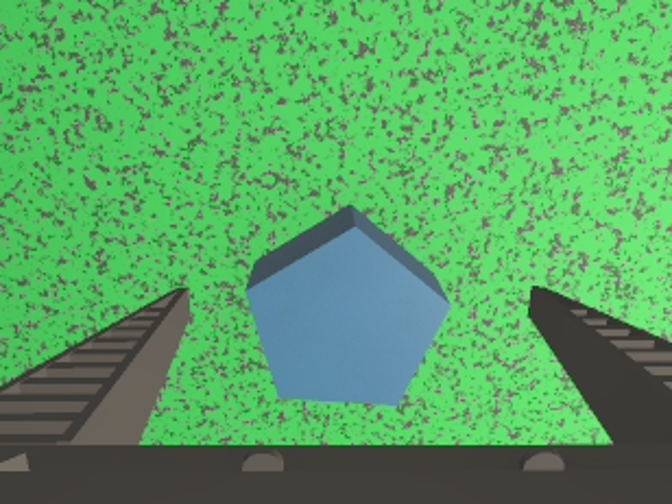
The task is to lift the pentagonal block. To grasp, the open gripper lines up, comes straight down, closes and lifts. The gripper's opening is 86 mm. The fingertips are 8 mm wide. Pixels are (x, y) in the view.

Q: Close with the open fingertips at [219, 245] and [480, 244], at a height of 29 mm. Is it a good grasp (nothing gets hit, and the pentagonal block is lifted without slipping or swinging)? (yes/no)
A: no
